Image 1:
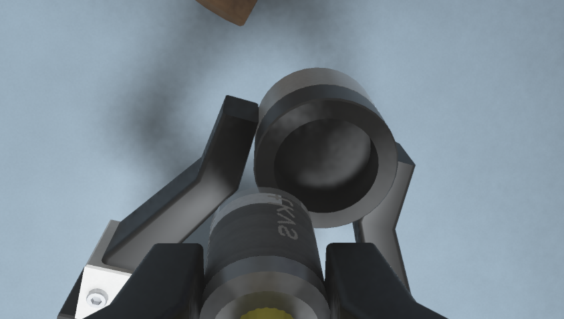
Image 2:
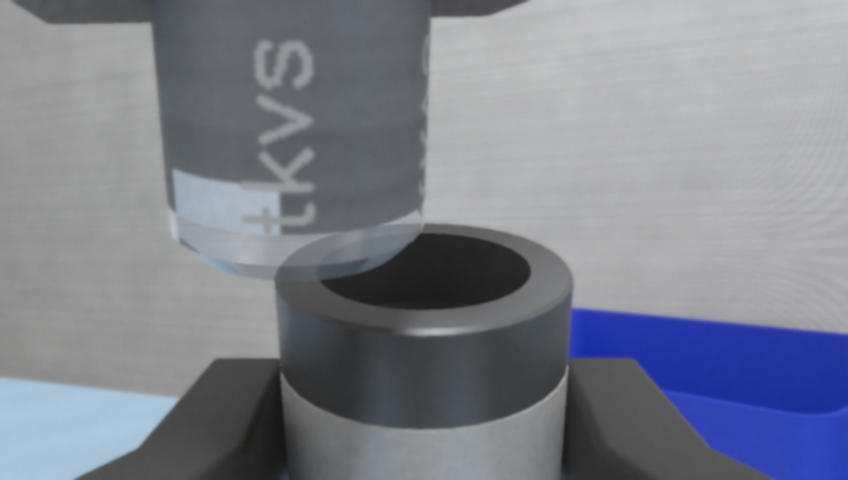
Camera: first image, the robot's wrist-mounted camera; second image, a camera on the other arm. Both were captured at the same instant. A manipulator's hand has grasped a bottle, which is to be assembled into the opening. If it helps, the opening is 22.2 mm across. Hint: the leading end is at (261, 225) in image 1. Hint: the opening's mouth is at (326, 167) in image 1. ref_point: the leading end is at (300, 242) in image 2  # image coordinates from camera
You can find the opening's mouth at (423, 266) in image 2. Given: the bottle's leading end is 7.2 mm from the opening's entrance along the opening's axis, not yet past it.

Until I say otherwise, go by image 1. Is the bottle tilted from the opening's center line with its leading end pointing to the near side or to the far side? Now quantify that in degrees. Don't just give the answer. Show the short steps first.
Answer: If it were straight, the bottle would be seen about 33° from end-on
It's seen about 34° from end-on
Its tail end leans 34 - 33 = 1° to the far side, so its leading end points to the near side
Answer: Near side, 1 deg
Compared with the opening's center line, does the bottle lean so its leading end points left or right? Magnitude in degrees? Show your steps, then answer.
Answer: Leading end at (261, 225)
20 mm back along its center line: (264, 292)
If it were straight, that would be at (261, 290)
The difference has a component of 2.6 px right
At about 5.92 px/mm, that's 2.6 / 5.92 = 0.4 mm
Its tail end leans asin(0.4 / 20) = 1° that way, so its leading end points left
Answer: Left, 1 deg
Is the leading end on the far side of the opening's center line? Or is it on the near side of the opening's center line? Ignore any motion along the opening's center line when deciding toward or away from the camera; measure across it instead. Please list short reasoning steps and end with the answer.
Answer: Image 1: leading end at (261, 225), opening at (326, 167)
Image 2: leading end at (300, 242), opening at (423, 266)
Let g be the gap along the axis, d the offset away from image 1's camera, and s the offset to the right in image 1
s ≈ -14.7 mm
In image 1 it looks 8.2 mm out along the axis: 0.45 g + 0.88 d + 0.14 s = 8.2
In image 2 it looks 2.0 mm out along the axis: 0.93 g - 0.33 d + 0.14 s = 2.0
Solving: g = 7.2 mm, d = 8.0 mm
Answer: Far side
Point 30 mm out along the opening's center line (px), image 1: (348, 252)
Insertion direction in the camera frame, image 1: [-0.03, -0.42, 0.90]
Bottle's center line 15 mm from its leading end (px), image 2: (295, 60)
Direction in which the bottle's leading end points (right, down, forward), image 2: [-0.03, 0.94, 0.34]
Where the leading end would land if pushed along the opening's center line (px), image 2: (305, 320)
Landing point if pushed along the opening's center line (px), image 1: (261, 207)
